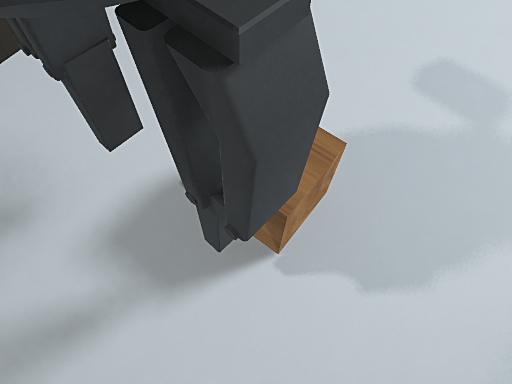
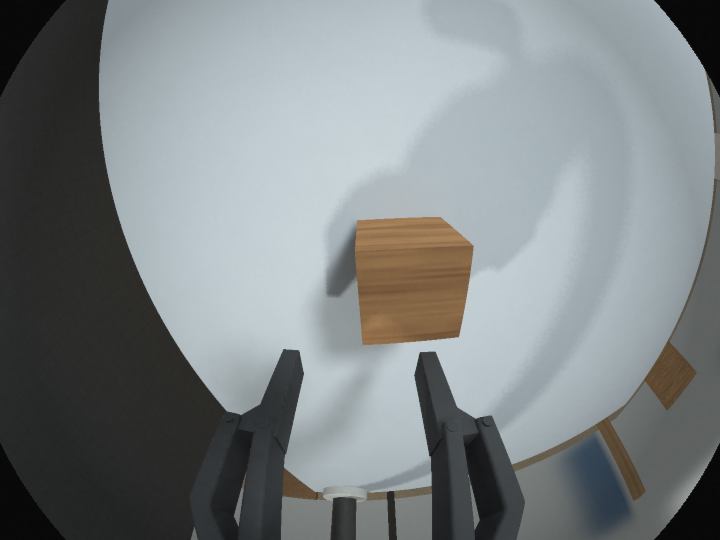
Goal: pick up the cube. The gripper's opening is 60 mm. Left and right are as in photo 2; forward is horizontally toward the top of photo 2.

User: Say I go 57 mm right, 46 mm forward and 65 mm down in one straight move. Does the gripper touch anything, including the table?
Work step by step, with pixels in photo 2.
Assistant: Path of the gripper's tip: (359, 365) to (445, 240)
Height above the table: 45 mm to -19 mm
After 21 mm, a finger hits the cube at (448, 338).
Answer: Yes
